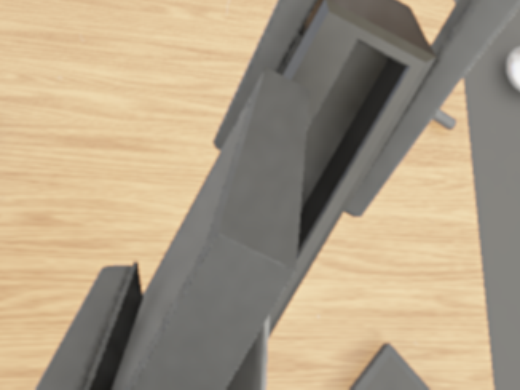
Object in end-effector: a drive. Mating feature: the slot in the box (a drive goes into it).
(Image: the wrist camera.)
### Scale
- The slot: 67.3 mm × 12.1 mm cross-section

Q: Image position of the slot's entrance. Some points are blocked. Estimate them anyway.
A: (309, 182)

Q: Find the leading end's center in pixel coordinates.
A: (215, 209)

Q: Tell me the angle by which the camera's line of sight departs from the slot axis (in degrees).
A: 27

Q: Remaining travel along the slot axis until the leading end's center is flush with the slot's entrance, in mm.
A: 10.0 mm

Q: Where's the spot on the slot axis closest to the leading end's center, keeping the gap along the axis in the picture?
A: (307, 204)

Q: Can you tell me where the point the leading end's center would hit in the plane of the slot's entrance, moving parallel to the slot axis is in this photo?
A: (222, 186)

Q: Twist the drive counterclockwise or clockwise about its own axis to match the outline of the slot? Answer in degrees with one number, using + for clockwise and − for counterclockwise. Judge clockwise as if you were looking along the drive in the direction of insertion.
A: 0

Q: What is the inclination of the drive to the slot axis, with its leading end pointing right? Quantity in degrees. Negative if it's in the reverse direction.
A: 0

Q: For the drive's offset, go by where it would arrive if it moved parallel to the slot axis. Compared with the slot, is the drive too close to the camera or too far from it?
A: Too far

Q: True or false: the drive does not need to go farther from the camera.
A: True

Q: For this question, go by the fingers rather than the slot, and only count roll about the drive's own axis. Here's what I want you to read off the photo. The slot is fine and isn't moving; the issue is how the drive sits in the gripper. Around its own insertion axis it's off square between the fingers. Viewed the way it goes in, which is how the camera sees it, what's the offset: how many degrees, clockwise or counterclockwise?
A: 30 degrees clockwise

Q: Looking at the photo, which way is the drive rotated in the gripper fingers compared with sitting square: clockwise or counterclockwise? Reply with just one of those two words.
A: clockwise

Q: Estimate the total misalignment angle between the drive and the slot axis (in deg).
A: 0

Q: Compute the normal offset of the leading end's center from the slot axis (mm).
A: 19.3
